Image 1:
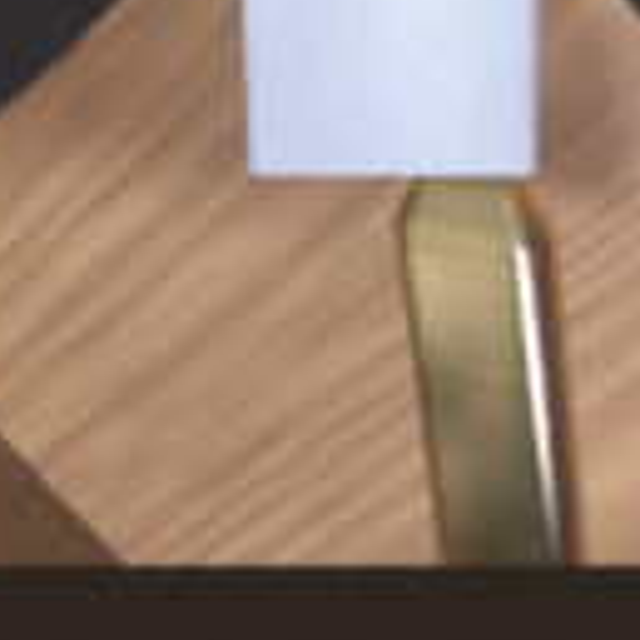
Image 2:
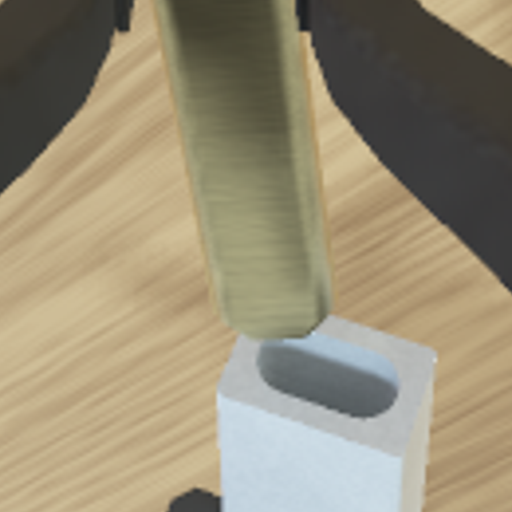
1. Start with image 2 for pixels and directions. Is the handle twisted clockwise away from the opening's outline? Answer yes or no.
No
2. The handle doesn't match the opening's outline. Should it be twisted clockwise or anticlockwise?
clockwise
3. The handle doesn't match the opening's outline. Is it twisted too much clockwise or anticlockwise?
anticlockwise
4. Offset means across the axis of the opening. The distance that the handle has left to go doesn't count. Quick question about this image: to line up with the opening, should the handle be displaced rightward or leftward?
It should be displaced rightward.
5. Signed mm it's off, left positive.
4.5 mm
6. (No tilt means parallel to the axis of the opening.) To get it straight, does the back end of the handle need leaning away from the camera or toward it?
Toward the camera
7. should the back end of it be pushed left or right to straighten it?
right
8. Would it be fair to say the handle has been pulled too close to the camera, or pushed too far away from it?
pushed
